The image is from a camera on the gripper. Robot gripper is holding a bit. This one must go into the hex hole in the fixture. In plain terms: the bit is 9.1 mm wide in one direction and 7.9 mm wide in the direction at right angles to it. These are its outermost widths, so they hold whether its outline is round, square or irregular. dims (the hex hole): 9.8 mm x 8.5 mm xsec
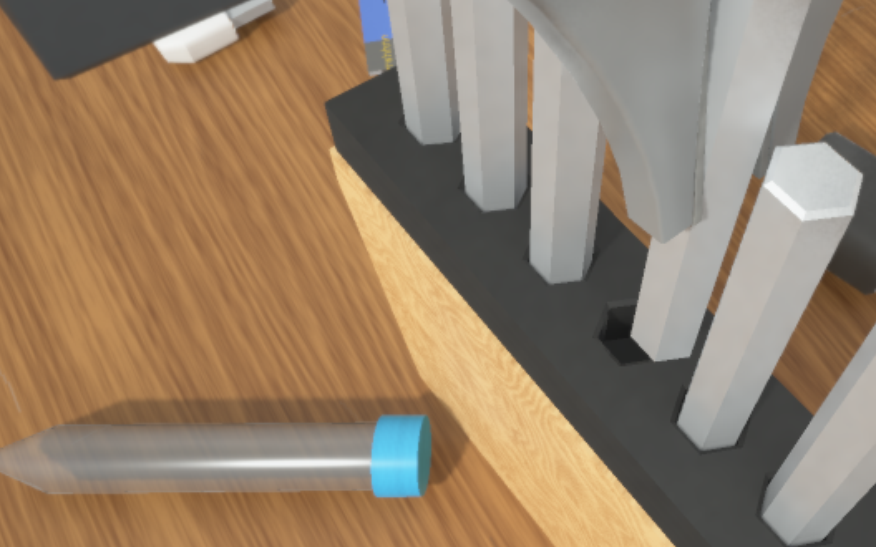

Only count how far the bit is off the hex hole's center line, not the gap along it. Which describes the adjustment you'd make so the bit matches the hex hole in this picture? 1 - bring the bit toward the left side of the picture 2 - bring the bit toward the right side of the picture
1
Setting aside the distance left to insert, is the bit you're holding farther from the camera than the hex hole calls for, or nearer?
Nearer
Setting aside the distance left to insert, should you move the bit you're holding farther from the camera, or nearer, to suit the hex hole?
Farther
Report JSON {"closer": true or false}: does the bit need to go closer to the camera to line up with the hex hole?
{"closer": false}
